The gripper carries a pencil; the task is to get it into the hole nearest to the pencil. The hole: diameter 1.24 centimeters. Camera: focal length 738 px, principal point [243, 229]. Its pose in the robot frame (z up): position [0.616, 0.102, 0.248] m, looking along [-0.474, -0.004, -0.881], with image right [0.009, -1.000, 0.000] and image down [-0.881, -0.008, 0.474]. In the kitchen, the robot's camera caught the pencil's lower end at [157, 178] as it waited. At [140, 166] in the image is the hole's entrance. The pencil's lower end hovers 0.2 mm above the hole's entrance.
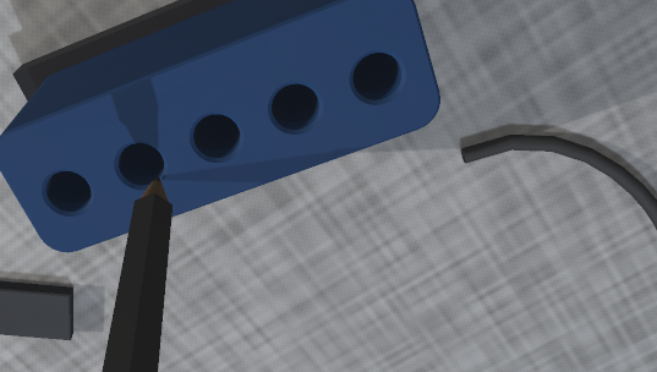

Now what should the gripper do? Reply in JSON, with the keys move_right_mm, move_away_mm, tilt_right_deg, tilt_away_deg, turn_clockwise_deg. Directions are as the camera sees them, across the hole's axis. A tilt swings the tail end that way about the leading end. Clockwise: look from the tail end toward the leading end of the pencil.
{"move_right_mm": -5.2, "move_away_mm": -2.1, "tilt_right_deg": -3, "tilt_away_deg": 0, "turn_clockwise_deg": 0}
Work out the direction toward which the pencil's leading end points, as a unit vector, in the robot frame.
[0.01, 0.04, -1.00]
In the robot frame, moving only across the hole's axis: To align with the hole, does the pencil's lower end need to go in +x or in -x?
+x
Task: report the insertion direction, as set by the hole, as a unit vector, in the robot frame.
[0.00, 0.00, -1.00]
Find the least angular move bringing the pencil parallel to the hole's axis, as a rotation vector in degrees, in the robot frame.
[-2, 1, 0]
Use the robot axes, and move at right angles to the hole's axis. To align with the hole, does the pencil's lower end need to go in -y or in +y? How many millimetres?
+y, 4.4 mm
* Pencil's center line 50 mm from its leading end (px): [143, 278]
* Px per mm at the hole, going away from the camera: 3.4
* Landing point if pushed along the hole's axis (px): [157, 178]
